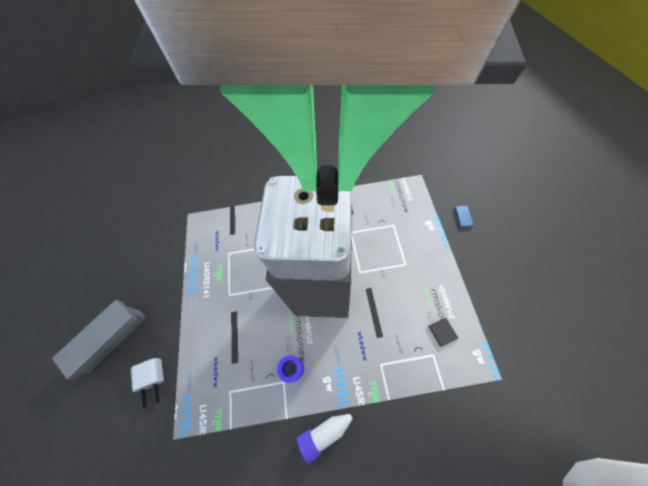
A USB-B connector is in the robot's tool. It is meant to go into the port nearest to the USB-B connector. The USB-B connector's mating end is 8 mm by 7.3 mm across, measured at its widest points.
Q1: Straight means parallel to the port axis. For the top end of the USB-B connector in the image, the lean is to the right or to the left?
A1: right
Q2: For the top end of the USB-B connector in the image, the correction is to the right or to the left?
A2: left
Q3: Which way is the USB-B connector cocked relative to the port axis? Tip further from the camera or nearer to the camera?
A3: Further
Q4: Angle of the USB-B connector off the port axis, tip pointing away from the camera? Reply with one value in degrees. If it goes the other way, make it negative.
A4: 4.0
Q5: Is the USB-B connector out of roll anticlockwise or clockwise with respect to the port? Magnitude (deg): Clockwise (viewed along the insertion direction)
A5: Anticlockwise, 2.7°
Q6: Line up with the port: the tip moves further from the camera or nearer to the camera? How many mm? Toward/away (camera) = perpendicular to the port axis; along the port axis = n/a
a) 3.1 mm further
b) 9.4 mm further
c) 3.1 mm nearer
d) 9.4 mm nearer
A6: c
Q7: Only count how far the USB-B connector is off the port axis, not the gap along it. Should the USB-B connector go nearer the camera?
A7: Yes
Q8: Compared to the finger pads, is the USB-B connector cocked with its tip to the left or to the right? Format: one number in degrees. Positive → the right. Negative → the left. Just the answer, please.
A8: 0.0
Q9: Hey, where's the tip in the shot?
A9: (327, 205)
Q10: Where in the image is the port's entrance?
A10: (326, 224)
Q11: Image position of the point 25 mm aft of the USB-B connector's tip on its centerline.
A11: (327, 178)
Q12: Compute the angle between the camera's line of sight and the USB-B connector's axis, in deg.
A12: 29.8°
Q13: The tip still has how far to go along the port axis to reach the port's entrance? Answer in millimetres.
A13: 14.8 mm
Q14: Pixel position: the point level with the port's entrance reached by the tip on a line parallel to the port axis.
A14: (328, 219)
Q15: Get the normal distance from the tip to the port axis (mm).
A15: 3.4 mm
